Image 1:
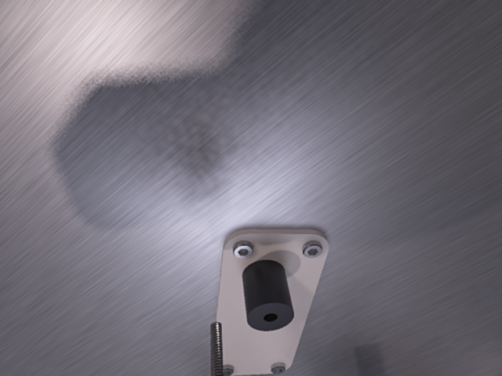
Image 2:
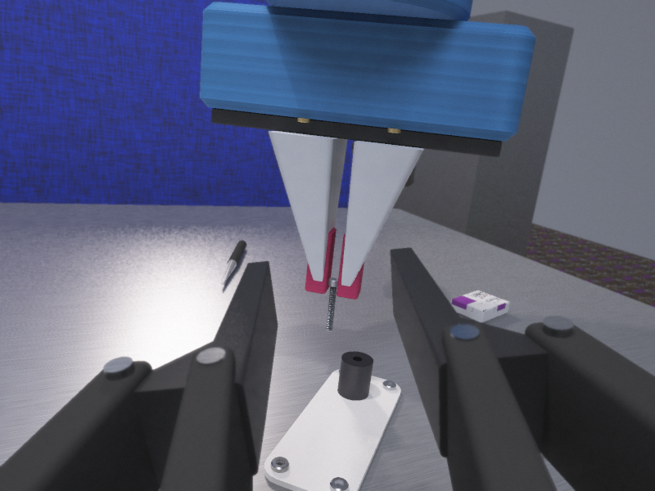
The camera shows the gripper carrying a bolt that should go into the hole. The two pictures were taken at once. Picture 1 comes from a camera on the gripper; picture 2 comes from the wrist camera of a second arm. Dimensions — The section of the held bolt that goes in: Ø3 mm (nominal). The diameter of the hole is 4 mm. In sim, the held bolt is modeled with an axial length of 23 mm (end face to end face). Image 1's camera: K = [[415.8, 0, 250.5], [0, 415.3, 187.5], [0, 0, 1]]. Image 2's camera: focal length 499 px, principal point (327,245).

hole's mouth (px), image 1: (270,317)
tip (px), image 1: (216,324)
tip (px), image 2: (329,329)
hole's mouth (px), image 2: (357,358)
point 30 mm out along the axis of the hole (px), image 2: (366,291)
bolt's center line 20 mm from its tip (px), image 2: (333,286)
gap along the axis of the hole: 6 mm
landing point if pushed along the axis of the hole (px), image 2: (327,343)
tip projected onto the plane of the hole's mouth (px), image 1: (215,303)
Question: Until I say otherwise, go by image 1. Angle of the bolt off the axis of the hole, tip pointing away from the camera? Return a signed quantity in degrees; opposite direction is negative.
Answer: 0
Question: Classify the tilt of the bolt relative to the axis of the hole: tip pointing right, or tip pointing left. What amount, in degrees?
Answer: right, 1°
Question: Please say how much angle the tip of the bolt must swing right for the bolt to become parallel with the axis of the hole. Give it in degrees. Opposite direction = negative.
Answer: -1
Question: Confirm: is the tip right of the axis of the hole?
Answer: no
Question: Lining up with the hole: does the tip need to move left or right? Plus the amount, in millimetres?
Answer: right, 15 mm
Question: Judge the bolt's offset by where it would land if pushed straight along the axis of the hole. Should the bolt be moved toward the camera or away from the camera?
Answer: away from the camera
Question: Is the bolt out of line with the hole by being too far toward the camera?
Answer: Yes
